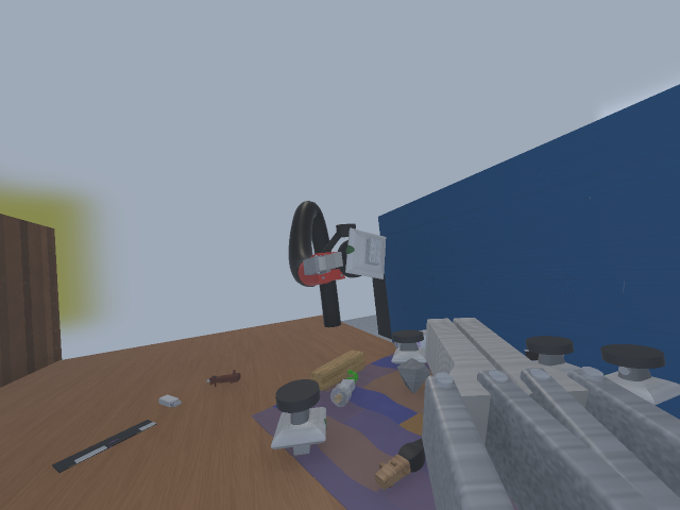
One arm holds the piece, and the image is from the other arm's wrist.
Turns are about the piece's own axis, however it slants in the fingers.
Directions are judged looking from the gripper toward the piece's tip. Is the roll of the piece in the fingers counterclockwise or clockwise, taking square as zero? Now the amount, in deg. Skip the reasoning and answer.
Counterclockwise, 15 deg

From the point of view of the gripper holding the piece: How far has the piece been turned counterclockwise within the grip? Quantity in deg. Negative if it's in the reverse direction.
15

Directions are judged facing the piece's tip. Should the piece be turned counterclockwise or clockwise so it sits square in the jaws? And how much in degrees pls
Counterclockwise, 15 deg
